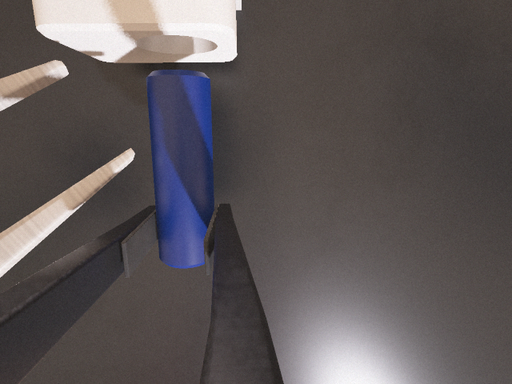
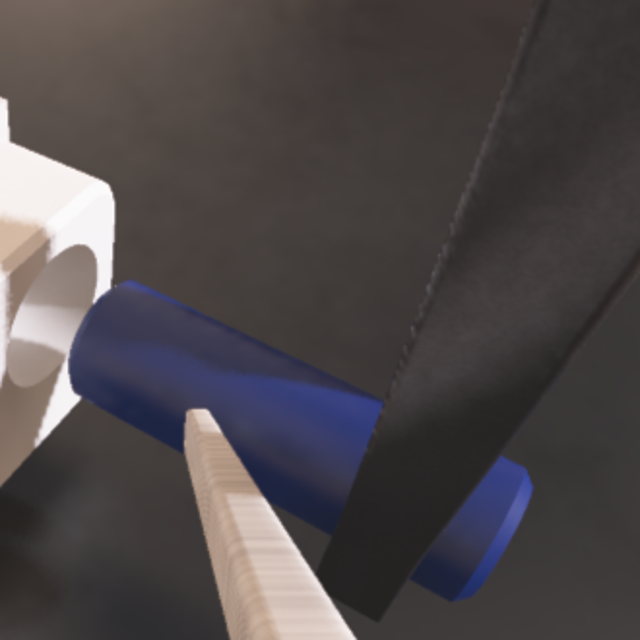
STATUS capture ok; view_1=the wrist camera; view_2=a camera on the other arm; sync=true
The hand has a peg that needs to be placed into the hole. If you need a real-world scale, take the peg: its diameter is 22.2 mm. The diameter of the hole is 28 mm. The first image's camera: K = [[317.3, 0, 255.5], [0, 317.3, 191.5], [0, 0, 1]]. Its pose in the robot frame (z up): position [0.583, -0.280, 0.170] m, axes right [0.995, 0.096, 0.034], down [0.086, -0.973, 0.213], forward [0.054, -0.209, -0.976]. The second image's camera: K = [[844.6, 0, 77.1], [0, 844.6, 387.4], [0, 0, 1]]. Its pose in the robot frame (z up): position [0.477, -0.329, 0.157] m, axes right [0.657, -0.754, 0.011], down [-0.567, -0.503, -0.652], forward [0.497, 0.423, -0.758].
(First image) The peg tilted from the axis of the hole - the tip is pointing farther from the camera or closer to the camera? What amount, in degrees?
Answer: 0 deg
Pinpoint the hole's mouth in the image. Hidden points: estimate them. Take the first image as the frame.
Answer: (177,45)
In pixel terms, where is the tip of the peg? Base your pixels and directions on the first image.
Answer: (178,73)
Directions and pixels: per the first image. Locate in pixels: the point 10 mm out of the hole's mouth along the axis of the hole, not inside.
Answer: (179,75)
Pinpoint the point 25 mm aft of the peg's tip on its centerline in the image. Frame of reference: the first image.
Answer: (182,144)
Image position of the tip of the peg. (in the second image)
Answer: (98,334)
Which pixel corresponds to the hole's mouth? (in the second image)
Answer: (54,317)
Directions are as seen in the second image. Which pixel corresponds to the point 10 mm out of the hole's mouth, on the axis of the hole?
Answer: (101,340)
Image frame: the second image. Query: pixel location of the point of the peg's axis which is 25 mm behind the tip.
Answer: (224,399)
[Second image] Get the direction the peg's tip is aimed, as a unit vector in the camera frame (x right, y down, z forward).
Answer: [-0.81, -0.45, 0.37]
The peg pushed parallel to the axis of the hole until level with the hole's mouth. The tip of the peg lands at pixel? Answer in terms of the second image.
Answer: (54,312)
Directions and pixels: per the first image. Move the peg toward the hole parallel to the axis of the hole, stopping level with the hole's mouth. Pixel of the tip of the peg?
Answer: (176,45)
